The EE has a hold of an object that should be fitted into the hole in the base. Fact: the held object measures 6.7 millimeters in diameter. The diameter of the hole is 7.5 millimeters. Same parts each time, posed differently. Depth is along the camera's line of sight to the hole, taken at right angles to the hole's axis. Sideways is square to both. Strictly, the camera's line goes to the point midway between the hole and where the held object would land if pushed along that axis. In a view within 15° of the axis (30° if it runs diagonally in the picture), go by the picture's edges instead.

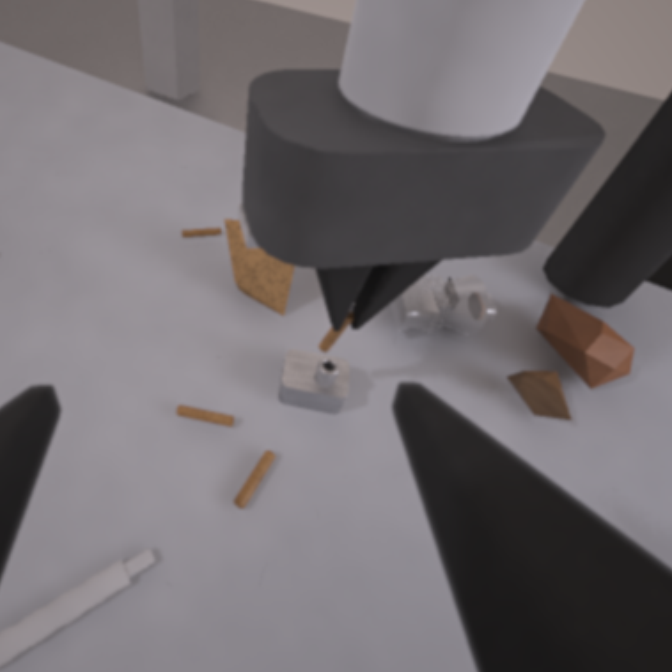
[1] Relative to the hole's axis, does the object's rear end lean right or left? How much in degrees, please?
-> Right, 11 degrees

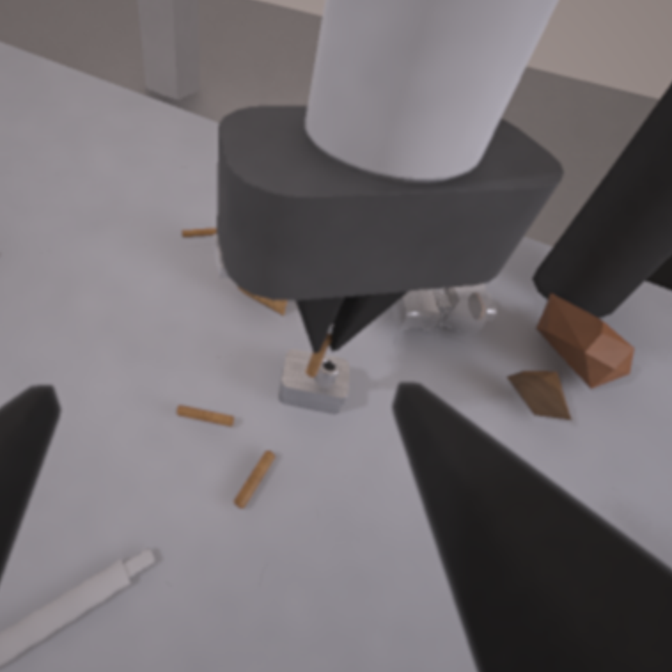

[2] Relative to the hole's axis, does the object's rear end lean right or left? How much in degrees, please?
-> Right, 3 degrees

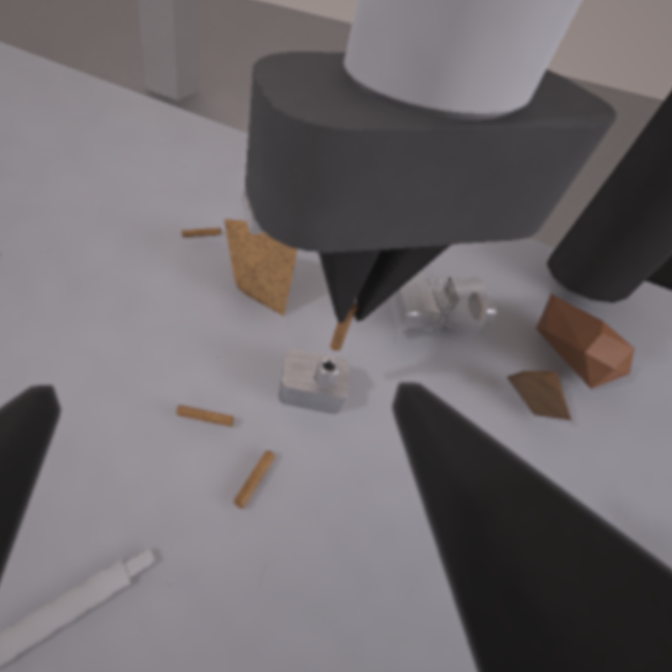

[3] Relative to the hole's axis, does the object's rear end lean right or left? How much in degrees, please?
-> 0 degrees

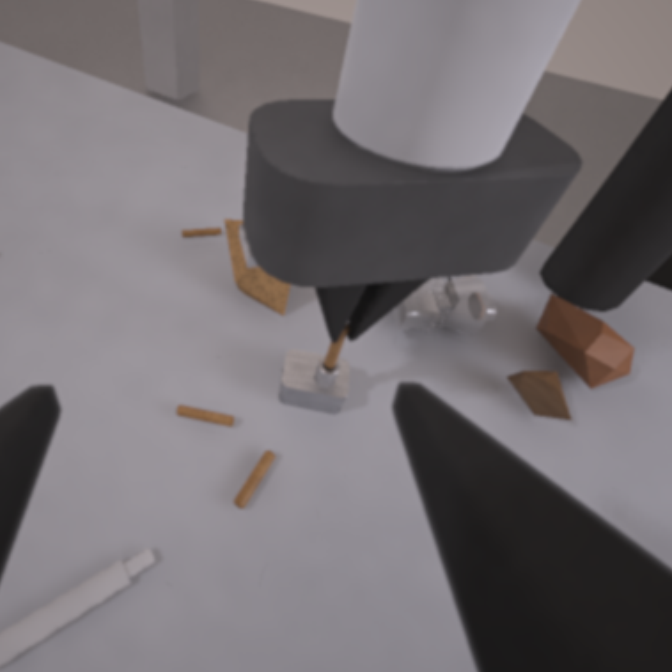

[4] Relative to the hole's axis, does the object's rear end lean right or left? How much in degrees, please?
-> 0 degrees

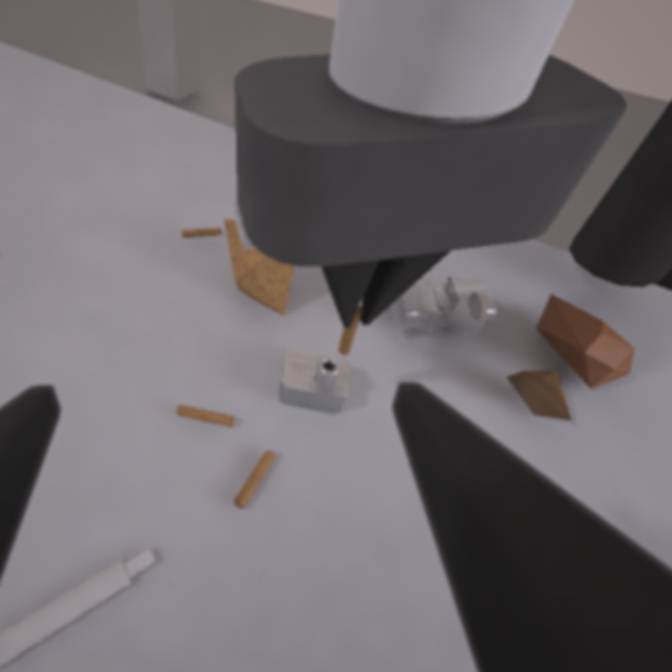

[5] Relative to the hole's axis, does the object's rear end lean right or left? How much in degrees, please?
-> Left, 3 degrees

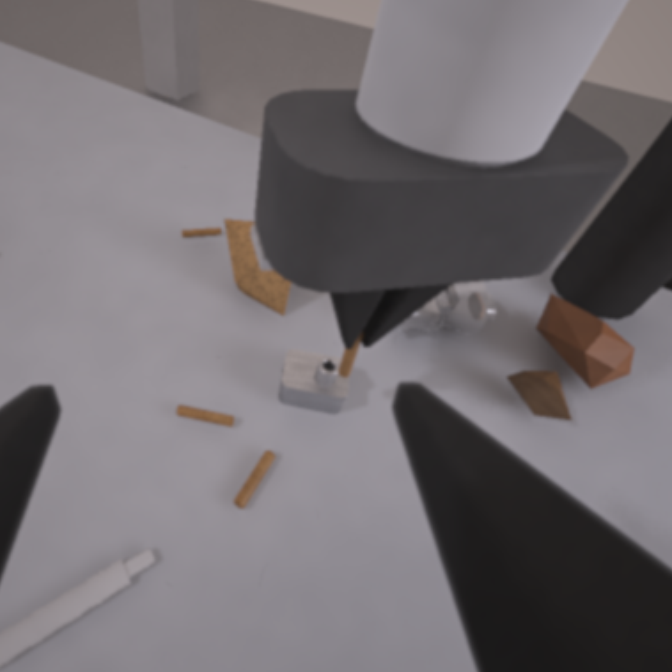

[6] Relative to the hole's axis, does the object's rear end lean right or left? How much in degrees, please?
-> Left, 2 degrees

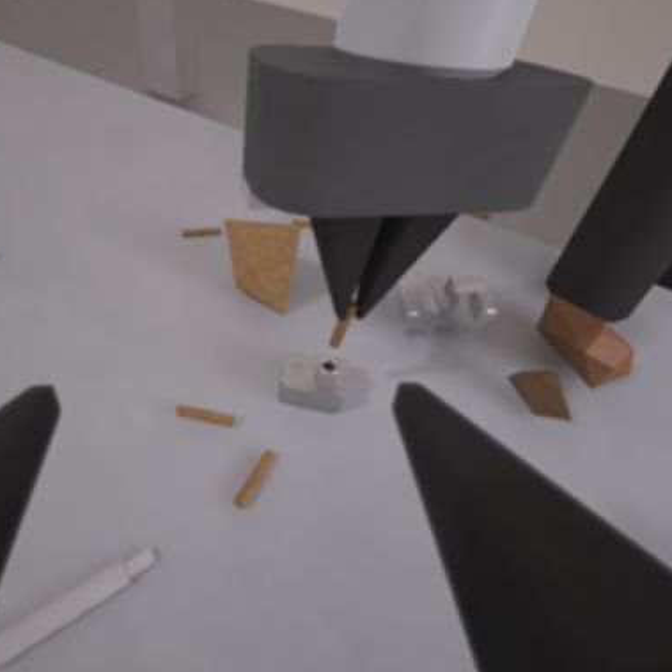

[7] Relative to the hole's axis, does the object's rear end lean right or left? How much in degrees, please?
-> Right, 3 degrees

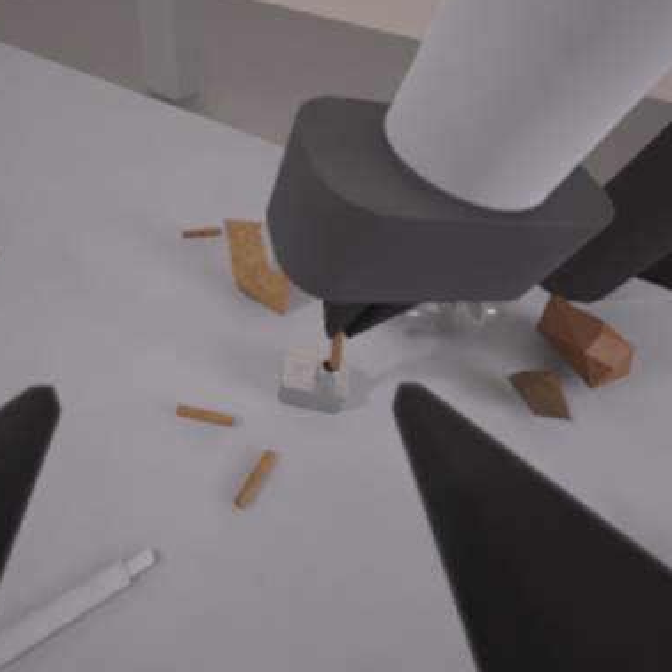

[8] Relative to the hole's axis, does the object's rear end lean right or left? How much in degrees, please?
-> Left, 12 degrees
